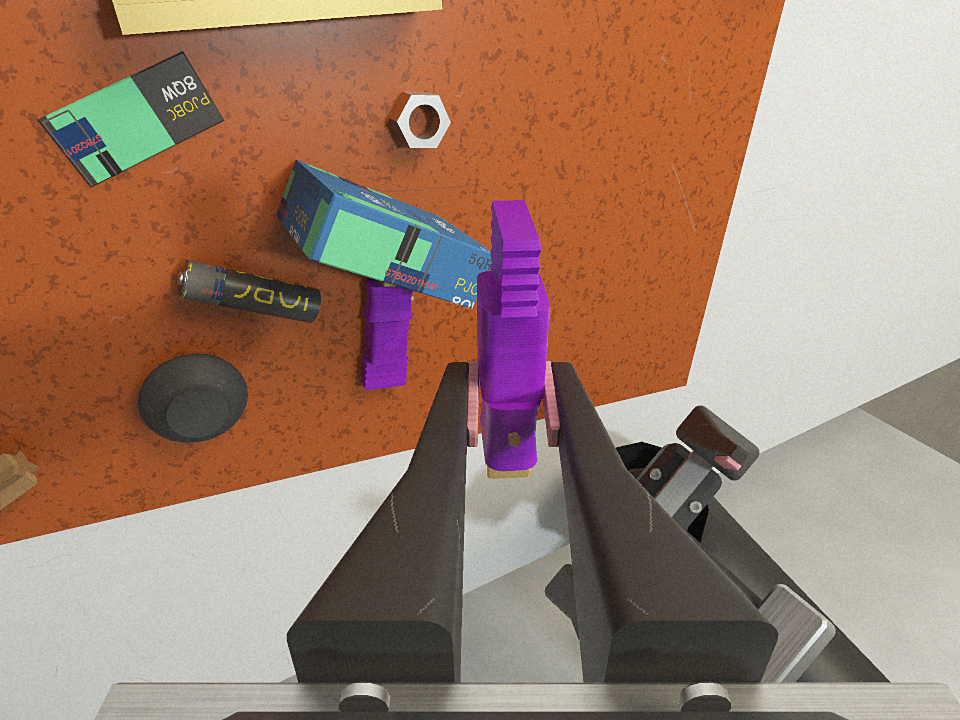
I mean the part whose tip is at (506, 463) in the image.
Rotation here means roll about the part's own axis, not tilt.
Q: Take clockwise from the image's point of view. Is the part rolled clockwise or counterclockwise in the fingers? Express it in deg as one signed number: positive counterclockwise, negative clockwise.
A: +5
